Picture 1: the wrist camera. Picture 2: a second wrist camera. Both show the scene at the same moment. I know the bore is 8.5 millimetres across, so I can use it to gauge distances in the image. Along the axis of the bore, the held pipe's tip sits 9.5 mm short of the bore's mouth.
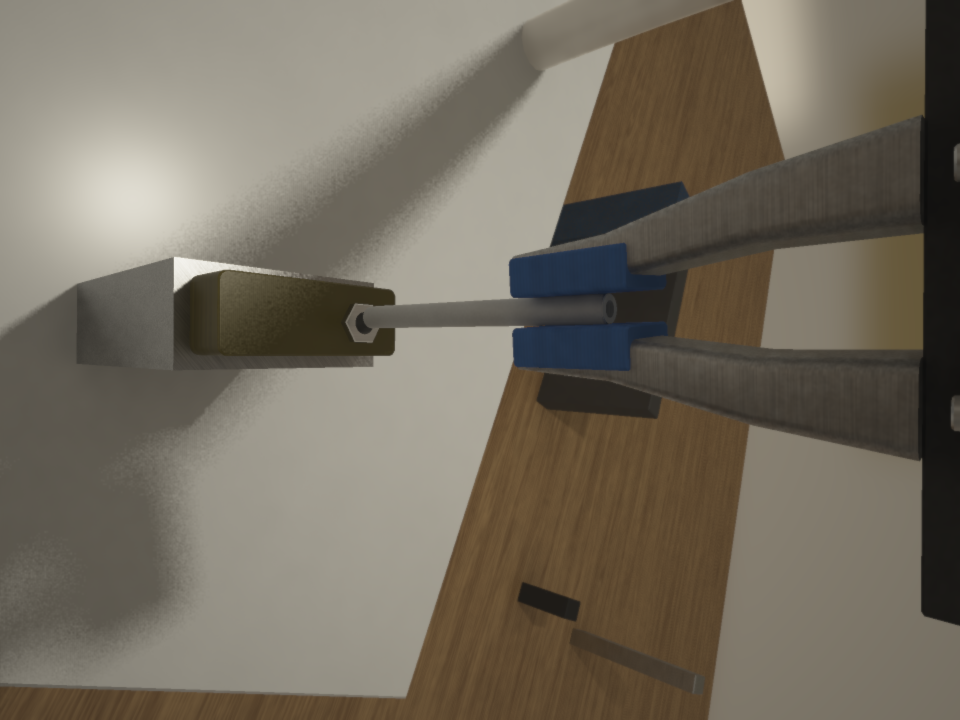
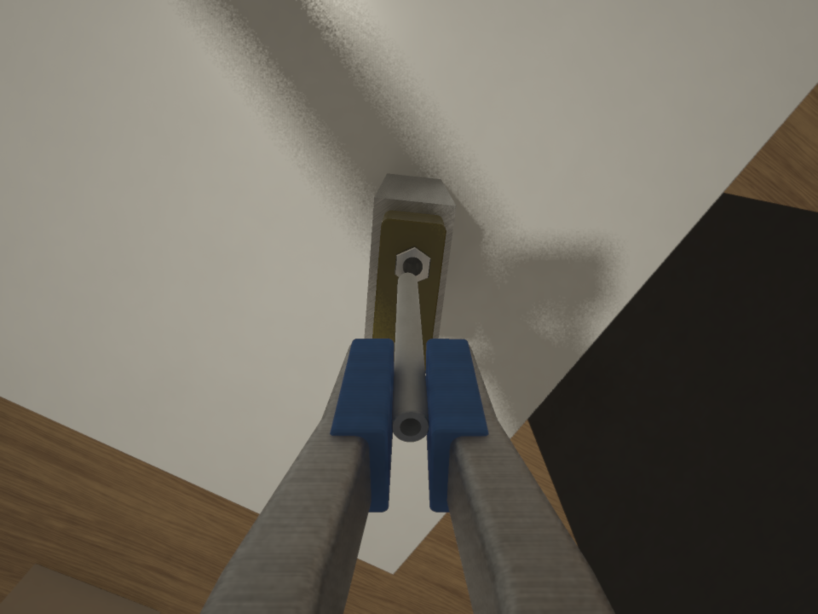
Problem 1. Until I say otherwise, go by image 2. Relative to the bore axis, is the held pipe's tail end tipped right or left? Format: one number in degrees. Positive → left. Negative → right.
-1

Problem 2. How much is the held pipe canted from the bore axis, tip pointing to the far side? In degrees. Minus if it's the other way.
0

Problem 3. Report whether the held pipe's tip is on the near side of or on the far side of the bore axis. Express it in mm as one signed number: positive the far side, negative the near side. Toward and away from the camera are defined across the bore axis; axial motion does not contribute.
3.6

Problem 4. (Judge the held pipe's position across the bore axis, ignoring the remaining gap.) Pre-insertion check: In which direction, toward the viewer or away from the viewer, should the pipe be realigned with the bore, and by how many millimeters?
Toward the viewer, 3.6 mm
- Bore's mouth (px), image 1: (364, 323)
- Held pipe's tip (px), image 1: (372, 317)
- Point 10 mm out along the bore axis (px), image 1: (381, 322)
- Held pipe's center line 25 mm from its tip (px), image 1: (418, 315)
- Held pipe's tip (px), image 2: (407, 282)
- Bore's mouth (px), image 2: (412, 266)
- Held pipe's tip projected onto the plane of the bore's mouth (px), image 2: (407, 275)
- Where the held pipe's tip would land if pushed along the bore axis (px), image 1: (356, 318)
